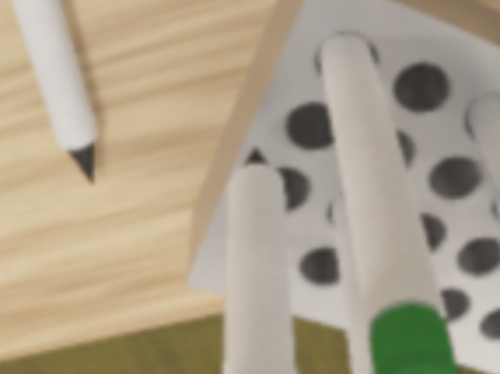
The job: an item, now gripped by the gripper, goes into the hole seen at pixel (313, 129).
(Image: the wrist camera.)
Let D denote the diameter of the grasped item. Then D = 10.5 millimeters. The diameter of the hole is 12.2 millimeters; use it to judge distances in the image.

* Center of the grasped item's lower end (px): [255, 148]
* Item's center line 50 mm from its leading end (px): [258, 305]
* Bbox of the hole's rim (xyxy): [285, 104, 342, 152]
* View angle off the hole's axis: 29 degrees
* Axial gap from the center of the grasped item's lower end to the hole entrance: 7.7 mm
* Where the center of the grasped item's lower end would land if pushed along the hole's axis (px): [255, 130]
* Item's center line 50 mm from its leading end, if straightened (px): [258, 305]
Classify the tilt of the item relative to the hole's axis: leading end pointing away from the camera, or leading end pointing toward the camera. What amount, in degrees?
0 degrees
